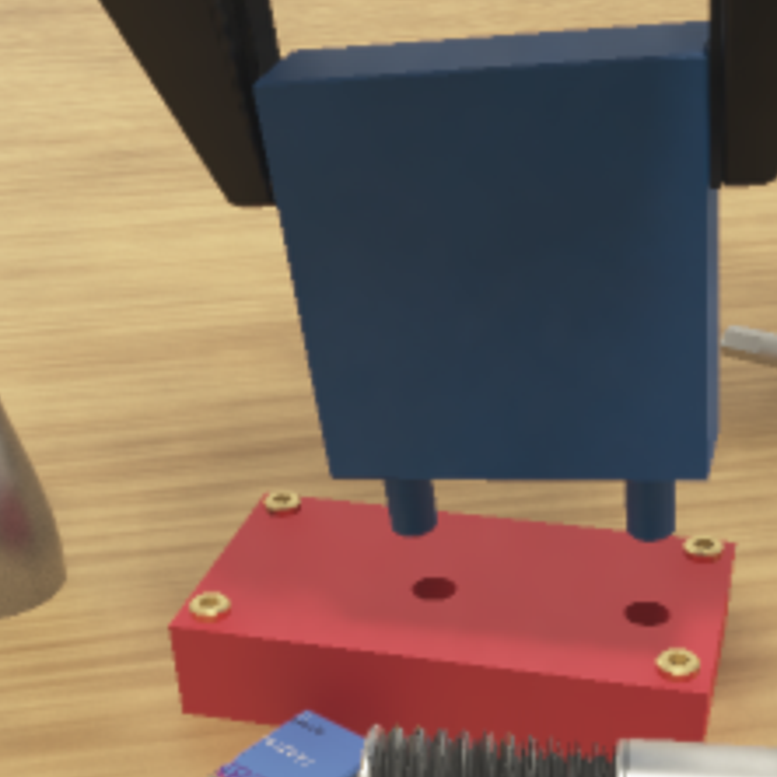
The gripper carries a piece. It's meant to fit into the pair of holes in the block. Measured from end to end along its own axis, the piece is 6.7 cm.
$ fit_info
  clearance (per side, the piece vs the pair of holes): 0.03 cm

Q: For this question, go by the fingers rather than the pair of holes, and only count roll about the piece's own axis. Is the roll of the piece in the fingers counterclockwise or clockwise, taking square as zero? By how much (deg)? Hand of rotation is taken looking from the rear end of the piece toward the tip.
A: 0 deg
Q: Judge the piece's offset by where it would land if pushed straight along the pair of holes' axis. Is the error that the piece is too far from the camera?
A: No
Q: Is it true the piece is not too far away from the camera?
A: Yes
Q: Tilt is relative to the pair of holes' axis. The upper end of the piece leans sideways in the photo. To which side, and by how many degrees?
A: Left, 6°
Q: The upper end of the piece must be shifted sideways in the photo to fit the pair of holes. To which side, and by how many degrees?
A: Right, 6°
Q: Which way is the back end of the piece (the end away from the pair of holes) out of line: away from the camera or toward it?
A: Toward it
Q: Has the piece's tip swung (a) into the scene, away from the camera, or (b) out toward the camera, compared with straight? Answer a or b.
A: a
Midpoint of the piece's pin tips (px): (530, 529)
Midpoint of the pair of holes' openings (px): (539, 601)
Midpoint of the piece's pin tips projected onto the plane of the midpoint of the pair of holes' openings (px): (528, 647)
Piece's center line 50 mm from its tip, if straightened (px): (538, 190)
